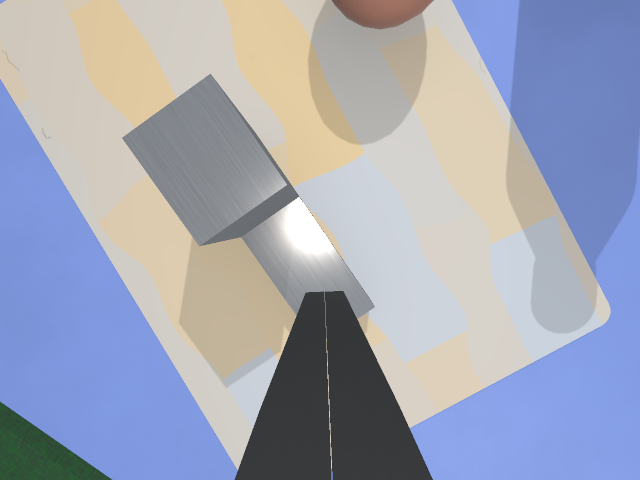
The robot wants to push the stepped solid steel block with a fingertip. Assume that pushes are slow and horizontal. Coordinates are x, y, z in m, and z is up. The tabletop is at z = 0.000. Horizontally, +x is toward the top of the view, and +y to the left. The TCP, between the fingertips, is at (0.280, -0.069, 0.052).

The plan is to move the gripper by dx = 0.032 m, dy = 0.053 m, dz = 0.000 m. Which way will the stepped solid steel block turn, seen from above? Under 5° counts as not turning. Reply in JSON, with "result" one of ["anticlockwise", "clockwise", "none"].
{"result": "clockwise"}

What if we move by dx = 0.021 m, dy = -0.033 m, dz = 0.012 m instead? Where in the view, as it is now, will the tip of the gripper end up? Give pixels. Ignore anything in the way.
(424, 246)

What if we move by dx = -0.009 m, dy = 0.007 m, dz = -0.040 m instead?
(309, 297)
